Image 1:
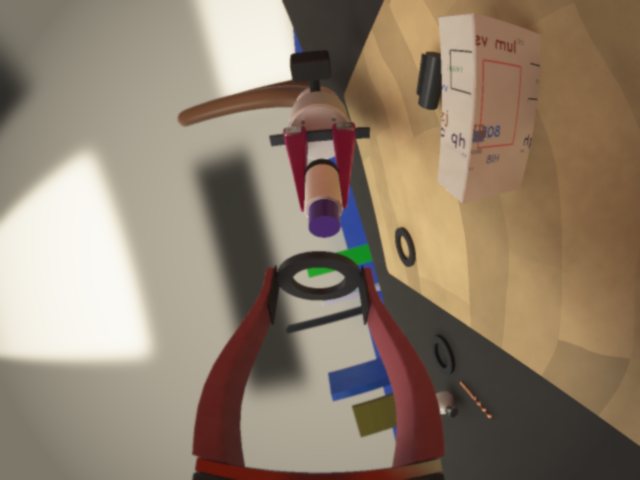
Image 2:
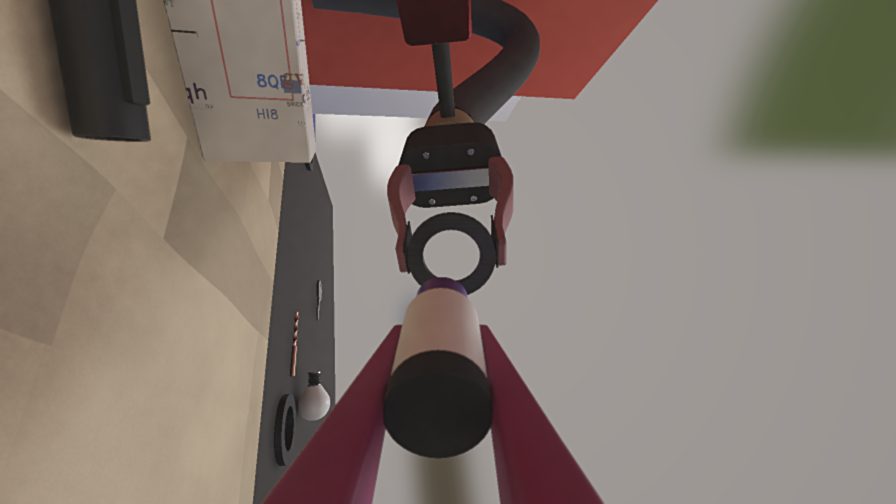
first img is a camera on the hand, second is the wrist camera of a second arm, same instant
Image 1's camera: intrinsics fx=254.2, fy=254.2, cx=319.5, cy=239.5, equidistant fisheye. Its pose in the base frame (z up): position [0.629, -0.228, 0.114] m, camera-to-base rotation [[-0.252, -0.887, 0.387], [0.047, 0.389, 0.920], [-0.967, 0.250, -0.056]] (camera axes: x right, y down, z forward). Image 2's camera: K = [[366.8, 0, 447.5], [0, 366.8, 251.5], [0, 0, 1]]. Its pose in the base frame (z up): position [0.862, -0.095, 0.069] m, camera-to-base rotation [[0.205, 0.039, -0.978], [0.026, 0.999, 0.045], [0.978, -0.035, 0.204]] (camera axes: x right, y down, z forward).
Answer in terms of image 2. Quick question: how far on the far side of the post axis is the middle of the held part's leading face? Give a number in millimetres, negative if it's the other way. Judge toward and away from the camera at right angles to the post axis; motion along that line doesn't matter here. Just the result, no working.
-4.6
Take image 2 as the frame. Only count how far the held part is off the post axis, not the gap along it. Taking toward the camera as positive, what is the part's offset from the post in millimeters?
4.6 mm
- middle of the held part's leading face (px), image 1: (318, 275)
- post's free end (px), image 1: (324, 227)
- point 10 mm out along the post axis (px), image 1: (325, 238)
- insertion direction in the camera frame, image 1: [-0.03, -0.77, 0.64]
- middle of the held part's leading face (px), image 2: (451, 257)
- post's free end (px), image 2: (441, 300)
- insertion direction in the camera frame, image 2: [0.00, 0.33, -0.94]
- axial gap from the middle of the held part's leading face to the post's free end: 42.0 mm
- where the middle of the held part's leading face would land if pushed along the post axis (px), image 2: (452, 291)
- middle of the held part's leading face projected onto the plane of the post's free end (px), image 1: (317, 223)
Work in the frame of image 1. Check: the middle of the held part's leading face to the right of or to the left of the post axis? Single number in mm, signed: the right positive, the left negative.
-4.8
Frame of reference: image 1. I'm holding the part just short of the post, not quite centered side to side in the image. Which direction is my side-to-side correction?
Rightward.
